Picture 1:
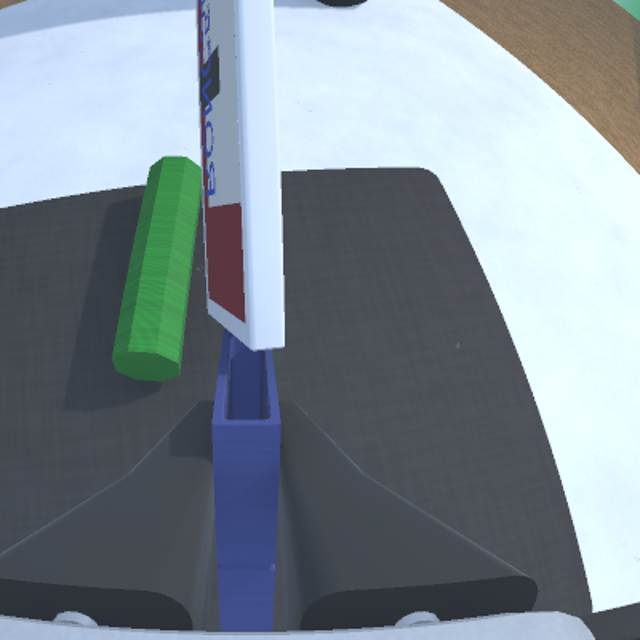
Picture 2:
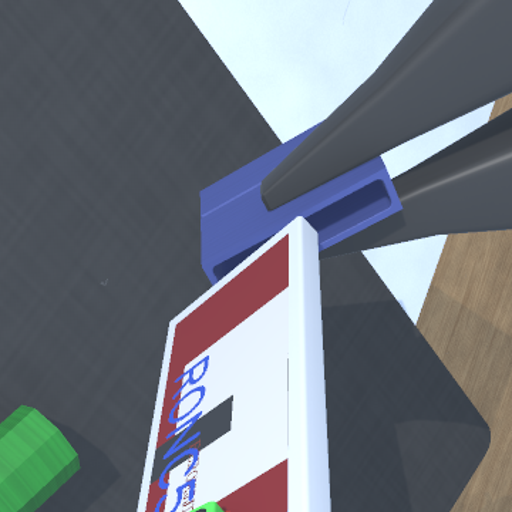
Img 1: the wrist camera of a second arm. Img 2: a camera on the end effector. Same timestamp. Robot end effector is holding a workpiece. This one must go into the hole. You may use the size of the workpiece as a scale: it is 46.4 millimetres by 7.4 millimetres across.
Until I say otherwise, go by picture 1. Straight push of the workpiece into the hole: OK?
Not yet. Tilt the workpiece's back end 6° nearer to the camera, pivoting on its leading end. Roll it 15° clockwise, as seen from its back end. Move the workpiece 1.3 mm to the right and 18.0 mm nearer to the camera. Then push it straight in.
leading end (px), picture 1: (240, 328)
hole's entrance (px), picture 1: (246, 367)
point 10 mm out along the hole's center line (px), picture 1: (246, 322)
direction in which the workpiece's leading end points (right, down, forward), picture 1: [0.04, 0.95, 0.31]
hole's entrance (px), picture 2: (299, 238)
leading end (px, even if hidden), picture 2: (239, 280)
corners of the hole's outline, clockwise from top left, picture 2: (211, 269), (381, 177), (393, 206), (225, 293)
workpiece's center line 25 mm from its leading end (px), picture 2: (235, 335)
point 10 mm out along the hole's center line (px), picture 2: (303, 255)
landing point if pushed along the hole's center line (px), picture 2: (239, 275)
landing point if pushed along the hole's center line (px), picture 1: (240, 339)
